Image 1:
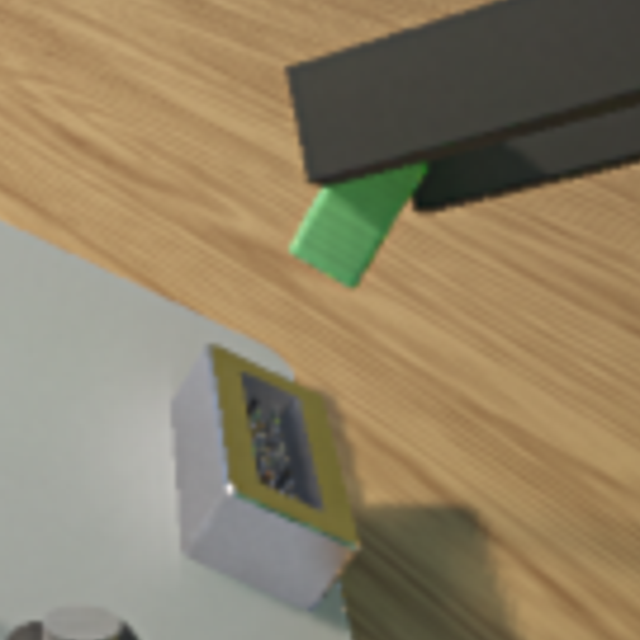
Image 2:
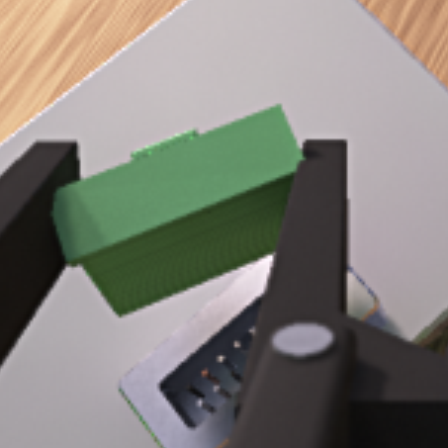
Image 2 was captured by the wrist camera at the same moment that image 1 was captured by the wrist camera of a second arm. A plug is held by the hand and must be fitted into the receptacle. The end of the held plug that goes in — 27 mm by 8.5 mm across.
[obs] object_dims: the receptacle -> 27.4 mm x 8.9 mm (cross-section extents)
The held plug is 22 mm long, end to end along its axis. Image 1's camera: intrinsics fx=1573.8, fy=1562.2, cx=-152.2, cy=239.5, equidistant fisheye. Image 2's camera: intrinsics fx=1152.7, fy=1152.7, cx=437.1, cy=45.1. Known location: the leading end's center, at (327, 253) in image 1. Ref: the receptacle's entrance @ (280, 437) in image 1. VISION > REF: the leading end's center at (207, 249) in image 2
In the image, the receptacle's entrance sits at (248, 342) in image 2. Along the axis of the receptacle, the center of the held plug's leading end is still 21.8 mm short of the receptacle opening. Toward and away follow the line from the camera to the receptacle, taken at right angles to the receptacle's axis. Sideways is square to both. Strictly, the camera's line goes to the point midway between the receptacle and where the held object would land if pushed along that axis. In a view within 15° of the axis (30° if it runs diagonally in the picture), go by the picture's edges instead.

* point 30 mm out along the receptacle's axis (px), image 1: (412, 232)
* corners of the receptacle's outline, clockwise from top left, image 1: (239, 369), (299, 397), (325, 513), (258, 483)
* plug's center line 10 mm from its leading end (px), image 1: (370, 180)
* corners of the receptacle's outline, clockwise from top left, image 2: (155, 385), (302, 258), (339, 301), (191, 432)
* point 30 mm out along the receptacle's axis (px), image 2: (188, 289)
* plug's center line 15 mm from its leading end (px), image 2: (188, 204)
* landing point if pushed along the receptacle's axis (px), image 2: (248, 292)
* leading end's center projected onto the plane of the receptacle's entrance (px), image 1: (235, 399)
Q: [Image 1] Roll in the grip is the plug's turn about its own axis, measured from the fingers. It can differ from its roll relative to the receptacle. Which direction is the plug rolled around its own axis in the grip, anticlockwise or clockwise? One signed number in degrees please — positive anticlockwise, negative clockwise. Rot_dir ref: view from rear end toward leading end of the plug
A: 23.8
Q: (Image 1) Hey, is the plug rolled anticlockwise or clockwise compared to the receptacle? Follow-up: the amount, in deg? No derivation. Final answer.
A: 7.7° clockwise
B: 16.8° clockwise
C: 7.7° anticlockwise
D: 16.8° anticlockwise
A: B
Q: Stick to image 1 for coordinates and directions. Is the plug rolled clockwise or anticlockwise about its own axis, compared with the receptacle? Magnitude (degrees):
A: clockwise, 16.8°
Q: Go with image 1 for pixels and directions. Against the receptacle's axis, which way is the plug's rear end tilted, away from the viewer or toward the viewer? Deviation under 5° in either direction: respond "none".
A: away
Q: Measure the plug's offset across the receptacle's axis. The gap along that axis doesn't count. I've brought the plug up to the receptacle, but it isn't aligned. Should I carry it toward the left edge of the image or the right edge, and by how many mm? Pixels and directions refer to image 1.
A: The right edge, 7.2 mm
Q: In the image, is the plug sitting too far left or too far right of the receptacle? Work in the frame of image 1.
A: Left
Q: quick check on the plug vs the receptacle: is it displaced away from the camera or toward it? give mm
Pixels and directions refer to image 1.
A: away from the camera, 2.1 mm
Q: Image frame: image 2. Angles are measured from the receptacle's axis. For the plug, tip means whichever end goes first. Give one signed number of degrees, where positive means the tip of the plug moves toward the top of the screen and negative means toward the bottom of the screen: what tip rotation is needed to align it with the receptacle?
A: 4.1
